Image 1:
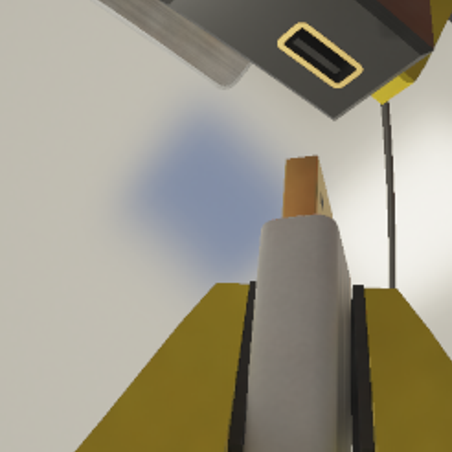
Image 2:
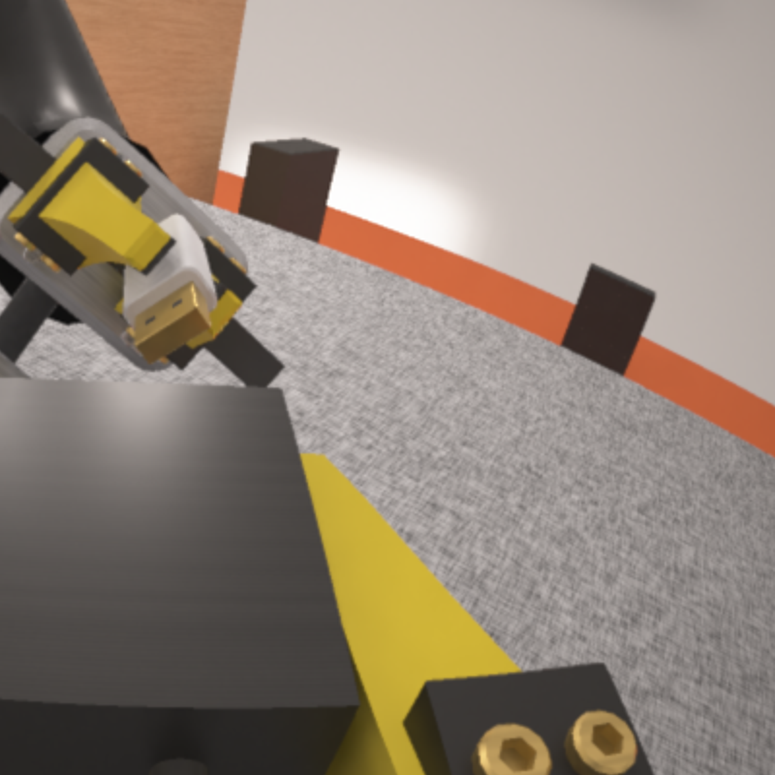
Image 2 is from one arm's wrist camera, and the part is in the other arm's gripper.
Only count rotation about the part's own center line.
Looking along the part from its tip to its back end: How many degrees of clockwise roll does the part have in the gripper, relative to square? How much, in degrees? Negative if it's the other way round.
12.0
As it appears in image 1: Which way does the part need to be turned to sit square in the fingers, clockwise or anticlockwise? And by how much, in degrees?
Clockwise, 12.0°
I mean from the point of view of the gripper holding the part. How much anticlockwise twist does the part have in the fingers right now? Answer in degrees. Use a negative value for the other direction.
12.0
